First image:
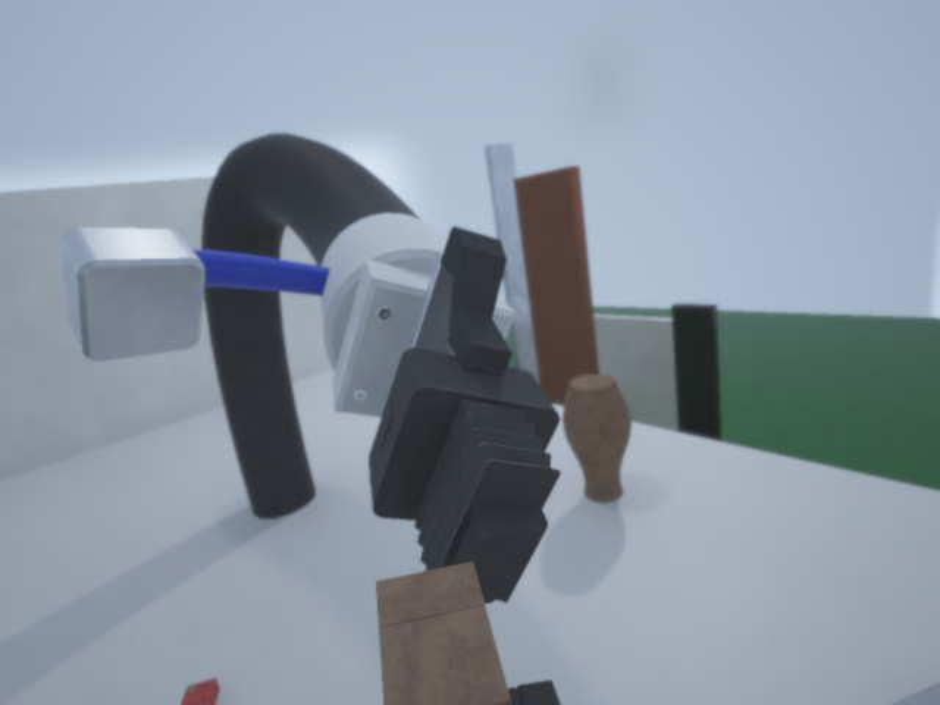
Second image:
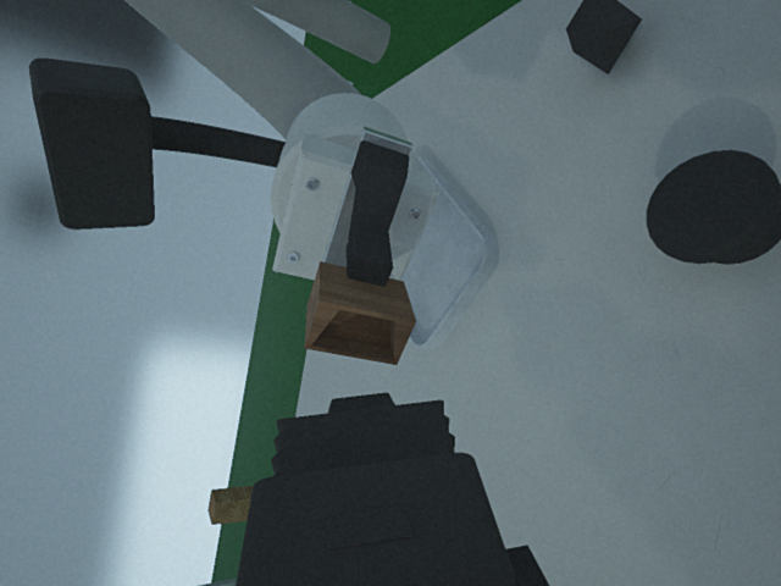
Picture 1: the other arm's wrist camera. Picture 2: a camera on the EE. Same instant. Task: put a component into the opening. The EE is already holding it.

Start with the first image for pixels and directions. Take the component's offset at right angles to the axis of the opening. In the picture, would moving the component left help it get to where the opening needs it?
Yes

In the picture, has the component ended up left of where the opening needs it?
No

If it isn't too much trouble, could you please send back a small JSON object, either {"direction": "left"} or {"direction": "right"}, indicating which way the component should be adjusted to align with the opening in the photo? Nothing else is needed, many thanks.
{"direction": "left"}

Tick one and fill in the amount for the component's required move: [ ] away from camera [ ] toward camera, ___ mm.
Toward camera, 7 mm

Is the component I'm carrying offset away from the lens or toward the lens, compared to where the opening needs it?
It's offset away from the lens.

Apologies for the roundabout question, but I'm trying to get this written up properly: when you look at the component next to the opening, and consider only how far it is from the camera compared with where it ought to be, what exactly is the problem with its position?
It's too far from the camera
